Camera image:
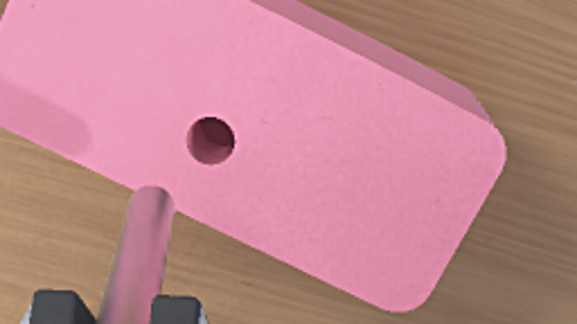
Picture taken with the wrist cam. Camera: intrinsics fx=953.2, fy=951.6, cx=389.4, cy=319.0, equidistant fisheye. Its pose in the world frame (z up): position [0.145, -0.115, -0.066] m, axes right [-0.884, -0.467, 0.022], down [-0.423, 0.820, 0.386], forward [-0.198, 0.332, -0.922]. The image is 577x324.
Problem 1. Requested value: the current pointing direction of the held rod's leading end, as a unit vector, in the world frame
[0.16, -0.04, -0.99]
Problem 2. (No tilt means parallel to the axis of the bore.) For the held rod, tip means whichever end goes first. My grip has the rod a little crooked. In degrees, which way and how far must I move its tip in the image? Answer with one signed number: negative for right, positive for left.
-7°
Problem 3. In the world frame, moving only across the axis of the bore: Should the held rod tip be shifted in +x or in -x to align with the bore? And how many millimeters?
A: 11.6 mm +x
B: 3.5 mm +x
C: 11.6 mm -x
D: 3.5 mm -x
D
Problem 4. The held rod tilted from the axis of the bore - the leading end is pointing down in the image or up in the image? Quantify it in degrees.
6° up
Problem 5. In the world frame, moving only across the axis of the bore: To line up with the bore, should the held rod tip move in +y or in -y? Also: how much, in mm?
10.5 mm -y
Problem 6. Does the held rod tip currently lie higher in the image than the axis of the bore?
No
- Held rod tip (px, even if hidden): [151, 205]
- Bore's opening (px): [210, 141]
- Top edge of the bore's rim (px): [209, 116]
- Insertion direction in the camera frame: [-0.02, -0.39, 0.92]
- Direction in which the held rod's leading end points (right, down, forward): [-0.14, -0.48, 0.87]
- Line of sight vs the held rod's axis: 23°
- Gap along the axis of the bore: 11.8 mm
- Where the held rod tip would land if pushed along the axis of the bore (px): [166, 186]
